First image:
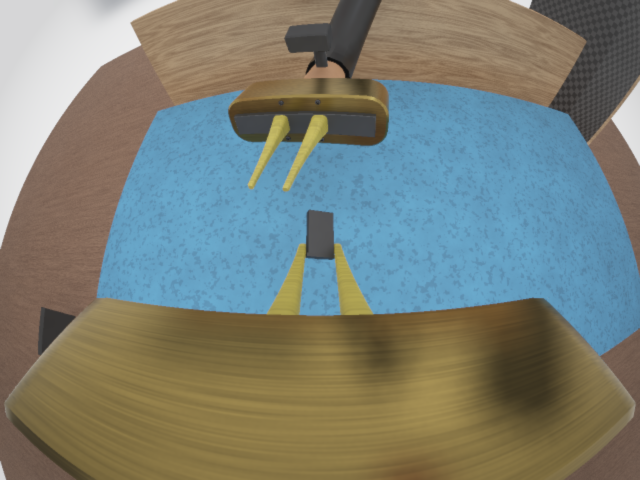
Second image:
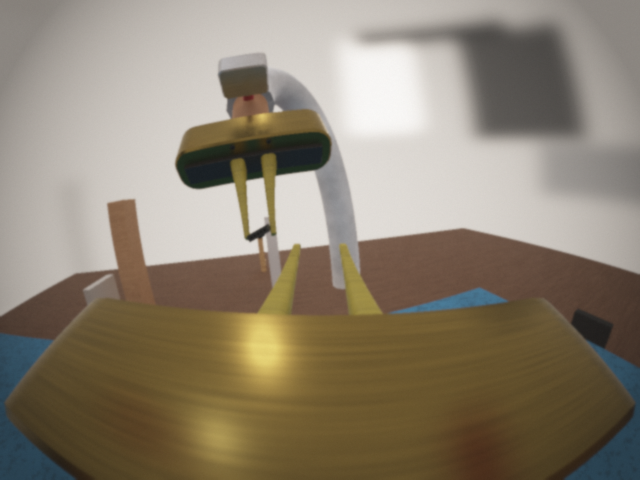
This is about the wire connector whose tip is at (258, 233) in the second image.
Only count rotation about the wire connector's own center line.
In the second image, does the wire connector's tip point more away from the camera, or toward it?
Toward
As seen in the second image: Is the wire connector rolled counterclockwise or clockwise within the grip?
Counterclockwise
